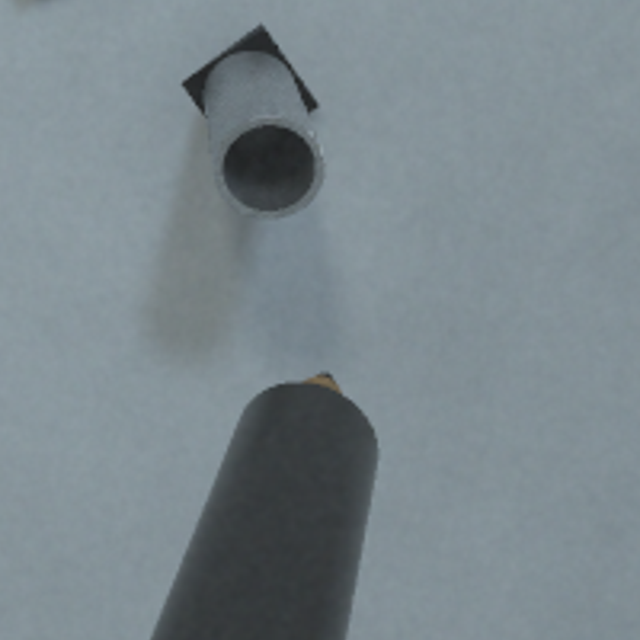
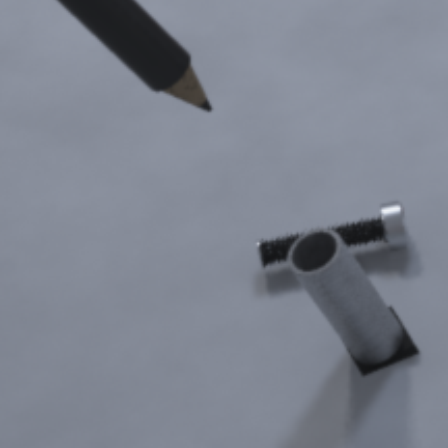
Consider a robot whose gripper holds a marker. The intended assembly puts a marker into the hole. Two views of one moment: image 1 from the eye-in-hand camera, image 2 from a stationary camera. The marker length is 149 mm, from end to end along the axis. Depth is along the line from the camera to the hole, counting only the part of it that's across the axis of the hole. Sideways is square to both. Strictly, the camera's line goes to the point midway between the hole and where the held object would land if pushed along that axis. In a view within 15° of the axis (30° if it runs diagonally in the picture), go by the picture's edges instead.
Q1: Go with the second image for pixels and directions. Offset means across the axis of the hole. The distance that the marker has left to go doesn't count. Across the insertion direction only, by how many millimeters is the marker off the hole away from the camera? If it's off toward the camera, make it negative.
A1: -3.4 mm

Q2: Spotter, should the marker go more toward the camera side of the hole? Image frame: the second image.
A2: No

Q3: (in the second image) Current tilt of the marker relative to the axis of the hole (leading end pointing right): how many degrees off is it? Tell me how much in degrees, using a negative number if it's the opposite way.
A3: 9.4

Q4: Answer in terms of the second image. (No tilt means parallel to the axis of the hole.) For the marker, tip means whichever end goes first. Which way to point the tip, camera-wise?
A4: Away from the camera.

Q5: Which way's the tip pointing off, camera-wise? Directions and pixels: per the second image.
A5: Toward the camera.
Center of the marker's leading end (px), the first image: (325,378)
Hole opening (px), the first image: (268,168)
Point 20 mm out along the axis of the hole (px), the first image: (278,202)
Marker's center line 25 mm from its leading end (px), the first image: (299,467)
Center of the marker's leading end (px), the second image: (210,110)
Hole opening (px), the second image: (314,251)
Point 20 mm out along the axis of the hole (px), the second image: (290,217)
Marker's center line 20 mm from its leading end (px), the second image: (168,70)
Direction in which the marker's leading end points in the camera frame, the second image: [0.49, 0.56, 0.67]
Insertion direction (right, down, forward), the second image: [0.28, 0.57, 0.77]
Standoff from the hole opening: 80.7 mm
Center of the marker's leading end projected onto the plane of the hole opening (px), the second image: (315,259)
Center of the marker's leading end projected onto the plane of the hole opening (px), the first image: (274,186)

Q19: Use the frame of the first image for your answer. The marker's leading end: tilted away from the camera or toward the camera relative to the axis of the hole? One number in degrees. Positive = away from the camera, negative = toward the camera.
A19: 4.7

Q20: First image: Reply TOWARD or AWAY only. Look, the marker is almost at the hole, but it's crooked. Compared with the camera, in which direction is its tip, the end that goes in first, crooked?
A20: AWAY
